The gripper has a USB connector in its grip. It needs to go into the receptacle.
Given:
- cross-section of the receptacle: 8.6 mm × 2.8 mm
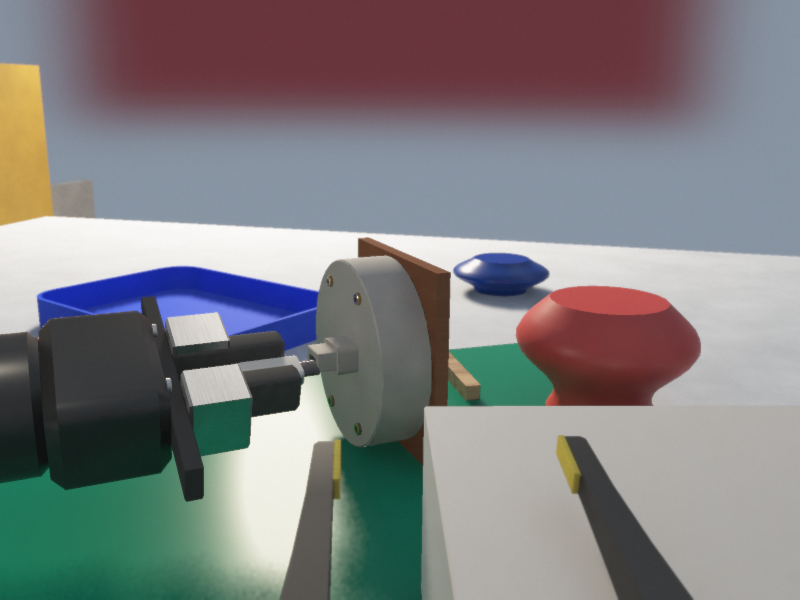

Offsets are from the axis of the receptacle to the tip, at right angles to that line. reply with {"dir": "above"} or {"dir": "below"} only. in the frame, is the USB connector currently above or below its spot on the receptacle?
{"dir": "below"}

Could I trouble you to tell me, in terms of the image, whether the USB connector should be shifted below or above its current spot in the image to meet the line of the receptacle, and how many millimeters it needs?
Above, 3.7 mm

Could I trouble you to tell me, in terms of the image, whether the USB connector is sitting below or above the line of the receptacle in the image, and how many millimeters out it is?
Below, 3.7 mm

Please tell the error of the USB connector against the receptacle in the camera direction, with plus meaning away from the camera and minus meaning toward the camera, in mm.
-9.4 mm
